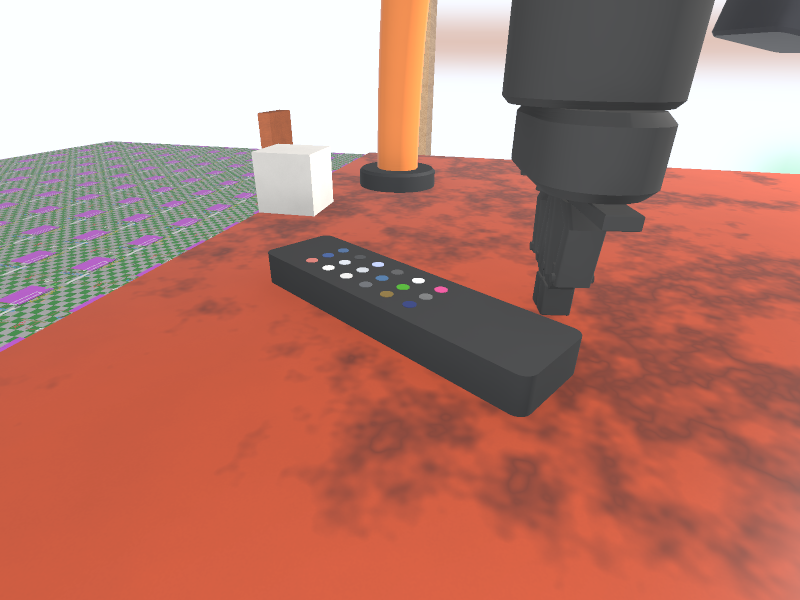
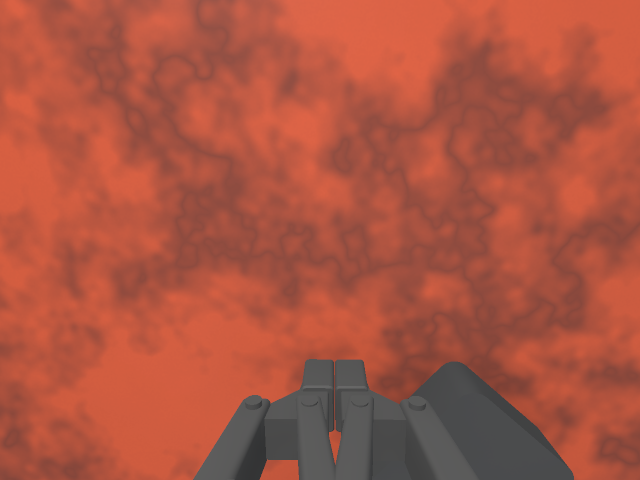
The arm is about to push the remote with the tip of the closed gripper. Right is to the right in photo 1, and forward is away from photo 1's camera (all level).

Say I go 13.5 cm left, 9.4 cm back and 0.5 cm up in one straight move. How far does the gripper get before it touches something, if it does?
About 1.8 cm
